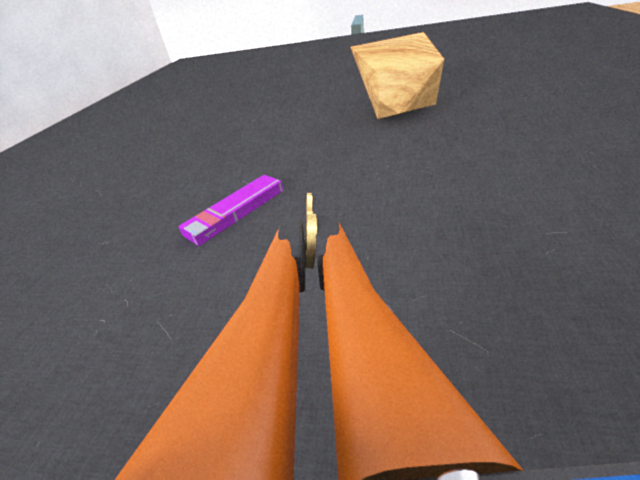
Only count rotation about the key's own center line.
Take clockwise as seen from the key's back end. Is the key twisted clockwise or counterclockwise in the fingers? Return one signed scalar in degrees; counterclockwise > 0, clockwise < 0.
-9

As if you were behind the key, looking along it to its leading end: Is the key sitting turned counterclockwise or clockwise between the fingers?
clockwise

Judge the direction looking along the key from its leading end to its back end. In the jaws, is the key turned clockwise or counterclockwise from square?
counterclockwise
